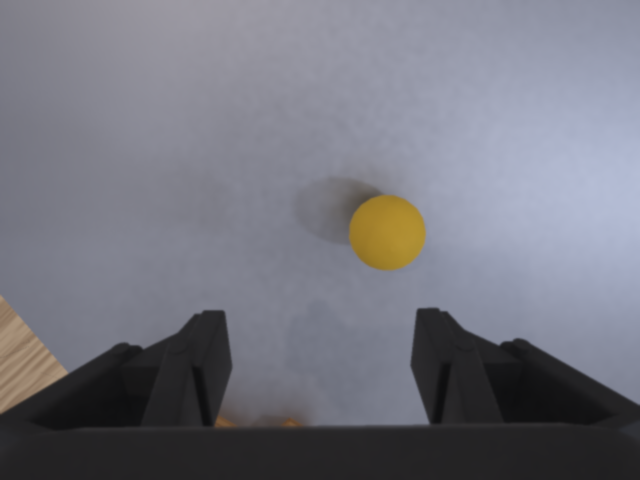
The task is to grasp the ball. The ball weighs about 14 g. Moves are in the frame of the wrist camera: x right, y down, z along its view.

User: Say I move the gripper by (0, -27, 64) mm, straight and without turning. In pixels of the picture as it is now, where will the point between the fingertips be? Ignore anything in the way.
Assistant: (320, 250)

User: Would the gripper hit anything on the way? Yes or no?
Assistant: Yes

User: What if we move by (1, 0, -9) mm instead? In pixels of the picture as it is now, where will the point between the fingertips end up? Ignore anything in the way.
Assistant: (323, 347)

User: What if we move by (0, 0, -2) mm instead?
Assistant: (321, 341)

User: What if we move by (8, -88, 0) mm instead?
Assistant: (346, 70)

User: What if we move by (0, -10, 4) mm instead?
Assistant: (321, 306)
